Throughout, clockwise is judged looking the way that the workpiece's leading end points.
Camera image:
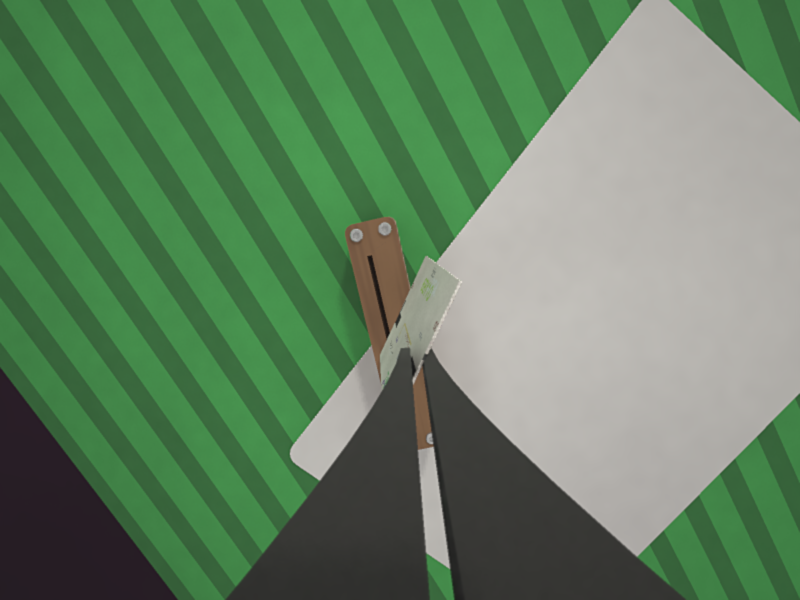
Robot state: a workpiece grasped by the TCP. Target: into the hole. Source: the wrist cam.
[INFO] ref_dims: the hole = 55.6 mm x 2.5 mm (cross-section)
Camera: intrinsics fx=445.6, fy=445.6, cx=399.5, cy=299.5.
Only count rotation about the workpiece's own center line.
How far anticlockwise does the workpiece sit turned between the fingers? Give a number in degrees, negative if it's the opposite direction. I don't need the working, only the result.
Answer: -27
